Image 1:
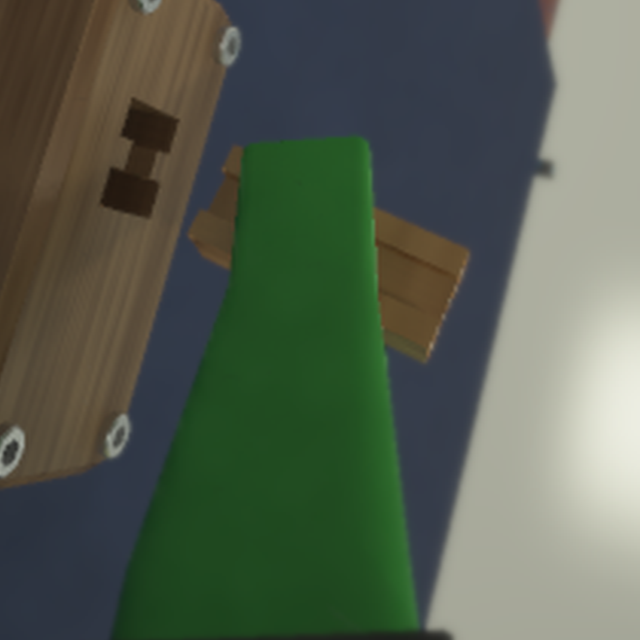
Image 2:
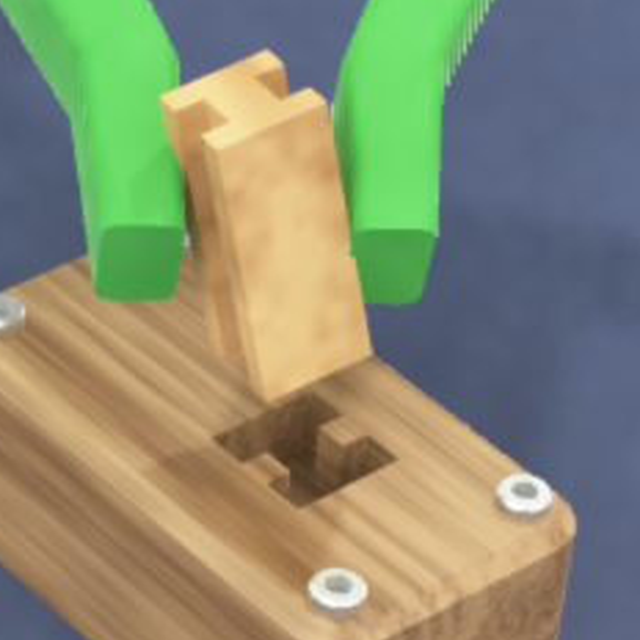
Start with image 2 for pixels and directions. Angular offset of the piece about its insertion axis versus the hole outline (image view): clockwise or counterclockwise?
clockwise

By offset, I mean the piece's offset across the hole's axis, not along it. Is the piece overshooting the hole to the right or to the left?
left

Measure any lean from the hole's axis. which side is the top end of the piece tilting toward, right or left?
left

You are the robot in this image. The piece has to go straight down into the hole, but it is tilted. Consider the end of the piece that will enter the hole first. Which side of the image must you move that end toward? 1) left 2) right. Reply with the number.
1

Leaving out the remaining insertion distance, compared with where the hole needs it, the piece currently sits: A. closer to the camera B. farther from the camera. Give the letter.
B

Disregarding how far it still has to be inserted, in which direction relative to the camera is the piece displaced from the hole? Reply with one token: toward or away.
away

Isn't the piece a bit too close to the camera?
No

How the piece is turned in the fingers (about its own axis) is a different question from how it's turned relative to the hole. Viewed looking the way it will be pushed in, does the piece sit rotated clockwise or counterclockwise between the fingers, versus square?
counterclockwise
